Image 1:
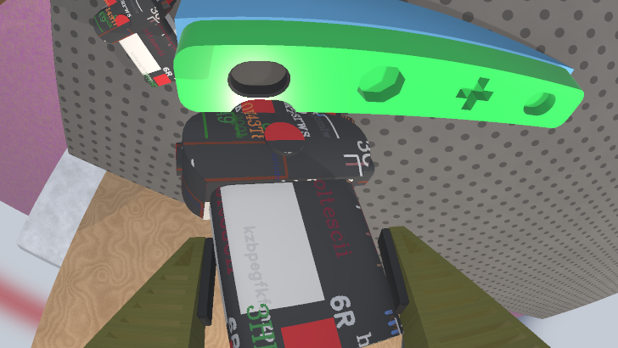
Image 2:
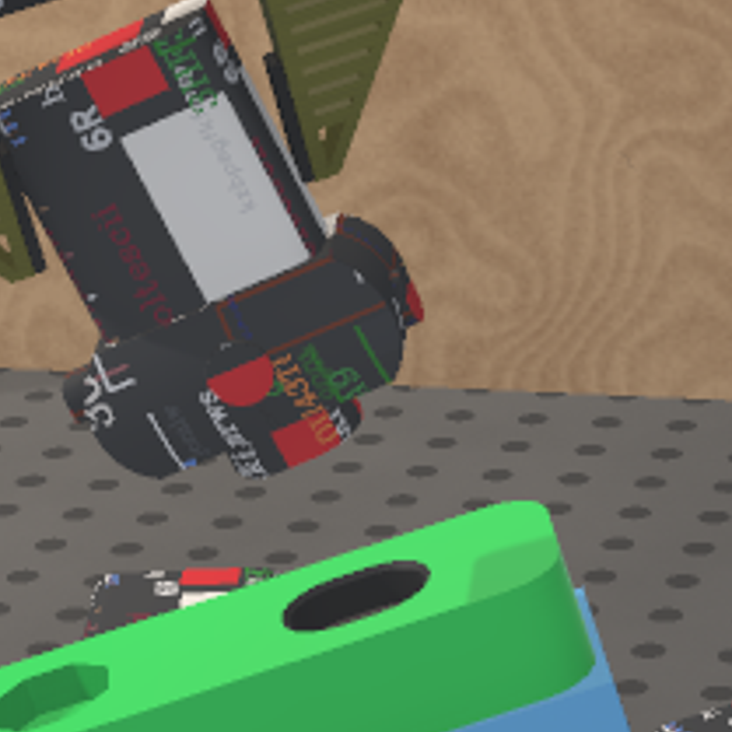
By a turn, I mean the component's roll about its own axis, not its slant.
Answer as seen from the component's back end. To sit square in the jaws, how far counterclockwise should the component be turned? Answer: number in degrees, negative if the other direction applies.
15.6
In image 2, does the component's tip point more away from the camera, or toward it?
Away
